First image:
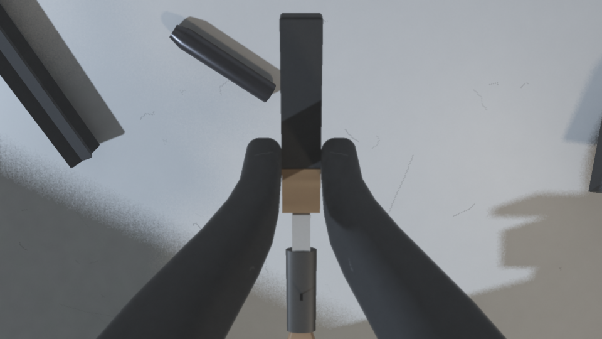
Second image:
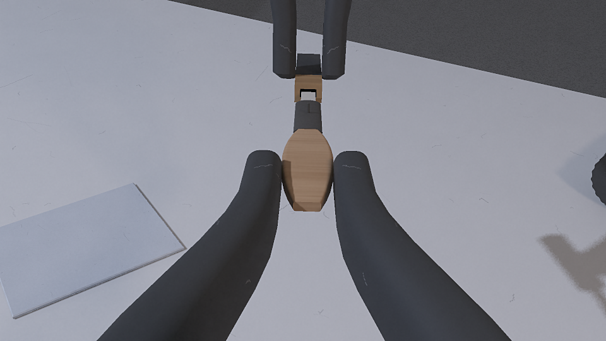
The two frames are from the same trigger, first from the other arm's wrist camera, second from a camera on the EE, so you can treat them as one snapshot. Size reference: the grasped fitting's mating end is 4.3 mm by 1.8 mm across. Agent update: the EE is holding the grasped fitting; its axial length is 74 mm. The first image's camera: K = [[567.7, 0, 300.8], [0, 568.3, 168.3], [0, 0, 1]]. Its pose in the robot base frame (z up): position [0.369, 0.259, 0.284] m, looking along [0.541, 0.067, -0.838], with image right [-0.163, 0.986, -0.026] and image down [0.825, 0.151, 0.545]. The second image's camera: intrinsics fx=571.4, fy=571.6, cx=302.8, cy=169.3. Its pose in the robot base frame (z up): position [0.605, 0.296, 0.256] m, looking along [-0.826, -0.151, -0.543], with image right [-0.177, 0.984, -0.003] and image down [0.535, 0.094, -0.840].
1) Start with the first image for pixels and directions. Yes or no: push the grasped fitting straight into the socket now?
Yes. It's lined up and straight, so slide it straight in.
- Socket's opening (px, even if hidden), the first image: (301, 206)
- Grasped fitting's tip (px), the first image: (301, 213)
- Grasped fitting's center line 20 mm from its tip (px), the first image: (301, 285)
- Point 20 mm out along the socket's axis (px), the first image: (301, 279)
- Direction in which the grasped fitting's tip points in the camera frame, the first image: [0.00, -0.91, -0.41]
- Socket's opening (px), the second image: (308, 93)
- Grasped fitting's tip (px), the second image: (308, 94)
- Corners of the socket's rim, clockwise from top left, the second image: (300, 89), (316, 89), (315, 97), (300, 96)
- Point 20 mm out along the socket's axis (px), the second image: (308, 113)
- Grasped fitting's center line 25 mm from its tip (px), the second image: (307, 121)
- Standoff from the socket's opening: 1.6 mm
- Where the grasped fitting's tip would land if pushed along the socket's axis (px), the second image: (308, 93)
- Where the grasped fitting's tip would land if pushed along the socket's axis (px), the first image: (301, 206)
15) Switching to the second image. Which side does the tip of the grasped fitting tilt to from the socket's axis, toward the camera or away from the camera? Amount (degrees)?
0 degrees
